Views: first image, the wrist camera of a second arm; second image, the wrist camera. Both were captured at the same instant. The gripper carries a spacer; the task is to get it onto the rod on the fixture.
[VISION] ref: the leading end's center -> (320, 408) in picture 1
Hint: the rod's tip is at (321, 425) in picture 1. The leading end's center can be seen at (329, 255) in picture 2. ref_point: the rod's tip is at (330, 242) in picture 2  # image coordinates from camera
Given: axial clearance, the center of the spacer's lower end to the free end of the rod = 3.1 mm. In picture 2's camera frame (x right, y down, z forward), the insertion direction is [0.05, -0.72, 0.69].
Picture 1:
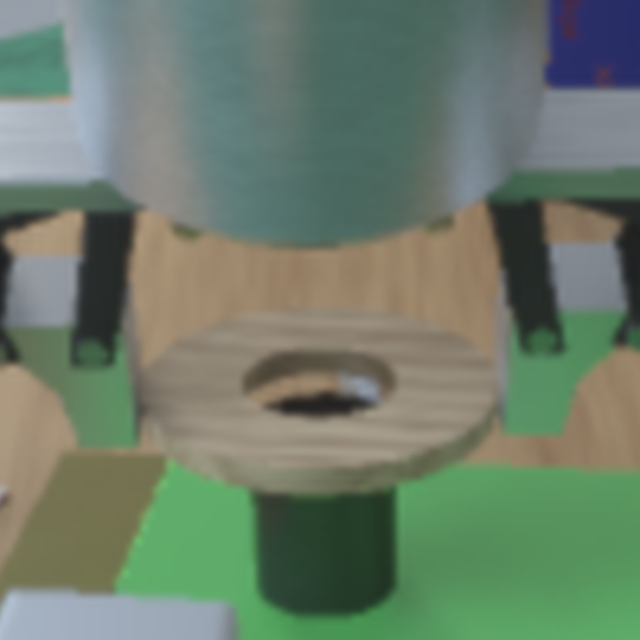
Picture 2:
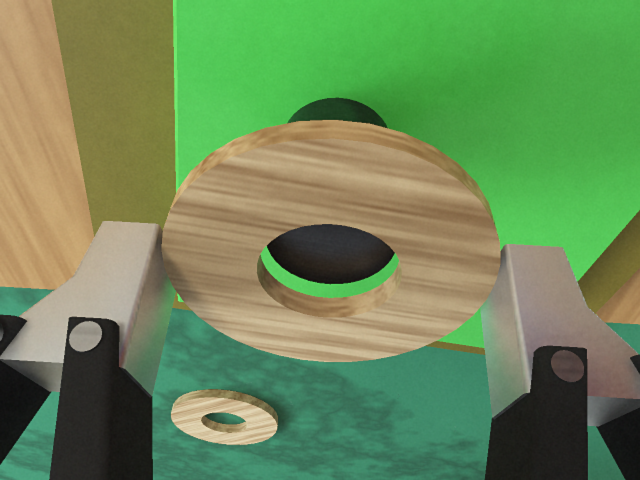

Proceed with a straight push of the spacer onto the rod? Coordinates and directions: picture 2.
Yes. It's lined up and straight, so slide it straight on.
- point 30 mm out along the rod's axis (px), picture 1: (316, 253)
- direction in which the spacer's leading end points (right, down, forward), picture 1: [0.00, 0.83, 0.55]
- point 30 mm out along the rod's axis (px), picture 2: (322, 392)
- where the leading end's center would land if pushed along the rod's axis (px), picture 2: (330, 242)
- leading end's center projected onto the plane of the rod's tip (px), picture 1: (321, 425)
